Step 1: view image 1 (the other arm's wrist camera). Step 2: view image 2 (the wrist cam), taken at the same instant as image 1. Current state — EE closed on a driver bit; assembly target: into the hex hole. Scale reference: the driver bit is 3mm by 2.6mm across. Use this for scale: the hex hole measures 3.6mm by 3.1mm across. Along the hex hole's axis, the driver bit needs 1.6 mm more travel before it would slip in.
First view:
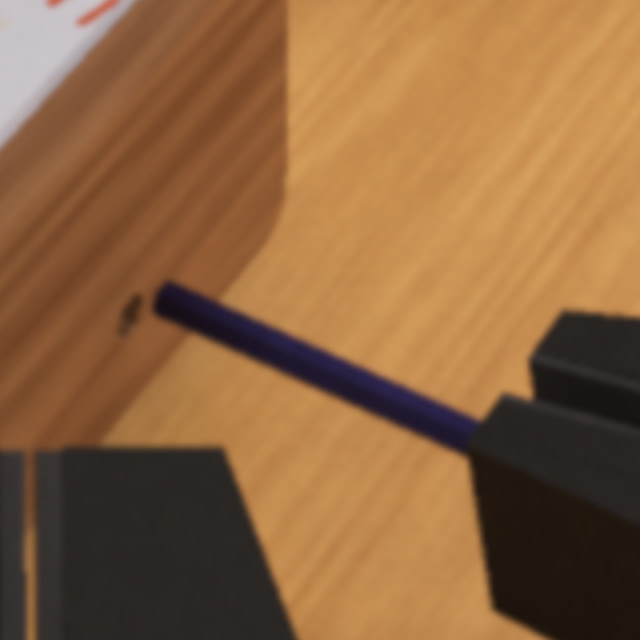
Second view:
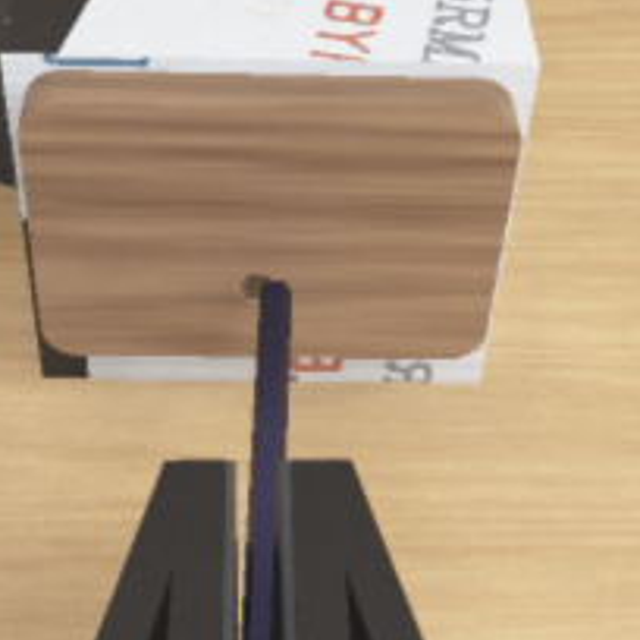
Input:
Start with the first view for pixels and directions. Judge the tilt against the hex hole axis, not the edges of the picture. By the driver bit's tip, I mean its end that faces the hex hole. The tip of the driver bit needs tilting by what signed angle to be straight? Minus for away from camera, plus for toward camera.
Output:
+2°
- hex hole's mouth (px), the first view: (130, 317)
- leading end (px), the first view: (161, 297)
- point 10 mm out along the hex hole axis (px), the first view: (253, 368)
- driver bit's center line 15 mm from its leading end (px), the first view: (343, 380)
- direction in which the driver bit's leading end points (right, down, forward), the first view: [-0.83, -0.39, 0.40]
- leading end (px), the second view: (276, 290)
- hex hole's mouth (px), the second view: (257, 288)
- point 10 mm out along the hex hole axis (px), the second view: (258, 364)
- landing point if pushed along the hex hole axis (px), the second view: (276, 278)
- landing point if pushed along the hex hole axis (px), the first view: (142, 289)
